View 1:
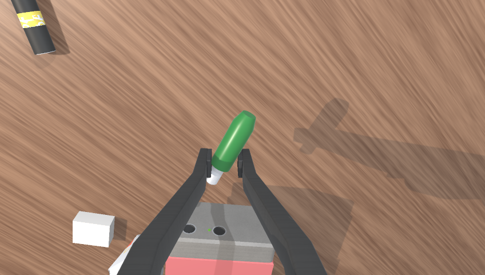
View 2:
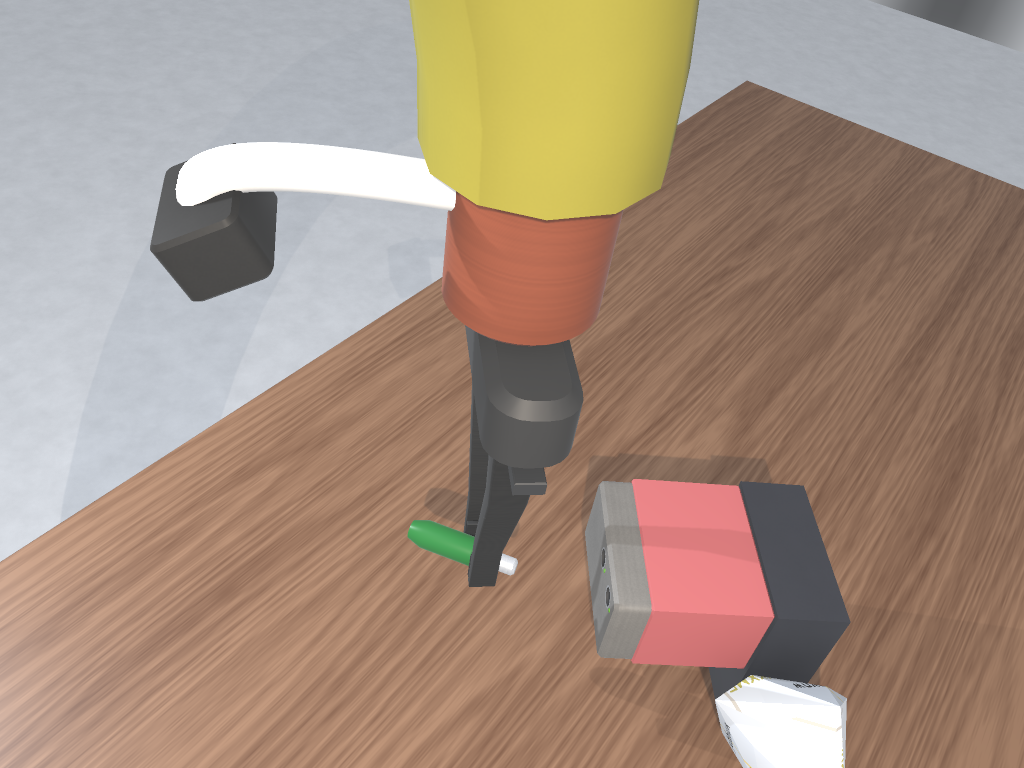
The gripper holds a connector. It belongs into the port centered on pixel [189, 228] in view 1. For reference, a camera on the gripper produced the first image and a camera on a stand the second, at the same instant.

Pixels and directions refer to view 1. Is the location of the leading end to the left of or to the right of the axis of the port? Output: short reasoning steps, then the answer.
Leading end at (210, 181), port at (189, 228)
Gap along the axis ≈ 41.8 mm
Pushed straight in, it lands at (205, 232)
Its miss has a component of 16.2 px right
Scale that way ≈ 1.45 px/mm
Offset = 16.2 / 1.45 = 11.2 mm
=> Right

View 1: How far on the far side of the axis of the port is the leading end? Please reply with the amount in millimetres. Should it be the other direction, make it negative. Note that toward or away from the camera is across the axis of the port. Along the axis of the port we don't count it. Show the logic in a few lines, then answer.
View 1: leading end at (210, 181), port at (189, 228)
View 2: leading end at (515, 568), port at (607, 596)
Let g be the gap along the axis, d the offset away from view 1's camera, and s the offset to the right in view 1
s ≈ 11.2 mm
In view 1 it looks 28.9 mm out along the axis: 0.74 g + 0.68 d - 0.02 s = 28.9
In view 2 it looks 41.7 mm out along the axis: 0.98 g + 0.18 d + 0.13 s = 41.7
Solving: g = 41.5 mm, d = -2.3 mm
=> -2.3

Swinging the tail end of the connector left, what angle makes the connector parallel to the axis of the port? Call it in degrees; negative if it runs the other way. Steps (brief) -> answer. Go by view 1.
Leading end at (210, 181)
50 mm back along its center line: (248, 116)
If it were straight, that would be at (218, 107)
The difference has a component of 30.3 px right
At about 1.75 px/mm, that's 30.3 / 1.75 = 17.3 mm
Its tail end leans asin(17.3 / 50) = 20° that way, so its leading end points left
=> 20

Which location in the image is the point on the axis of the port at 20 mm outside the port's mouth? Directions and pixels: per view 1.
(190, 205)

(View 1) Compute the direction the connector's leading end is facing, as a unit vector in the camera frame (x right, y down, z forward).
[-0.47, 0.80, 0.37]

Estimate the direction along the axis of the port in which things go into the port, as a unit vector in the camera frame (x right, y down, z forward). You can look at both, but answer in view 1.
[-0.14, 0.90, 0.42]

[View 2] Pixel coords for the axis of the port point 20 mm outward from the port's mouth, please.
(564, 594)

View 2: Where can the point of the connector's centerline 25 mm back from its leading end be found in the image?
(464, 548)

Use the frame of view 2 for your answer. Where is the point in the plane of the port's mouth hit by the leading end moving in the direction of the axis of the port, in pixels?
(606, 573)

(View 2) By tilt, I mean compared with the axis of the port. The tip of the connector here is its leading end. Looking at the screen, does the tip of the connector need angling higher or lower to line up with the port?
Higher

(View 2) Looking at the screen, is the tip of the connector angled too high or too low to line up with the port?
Too low
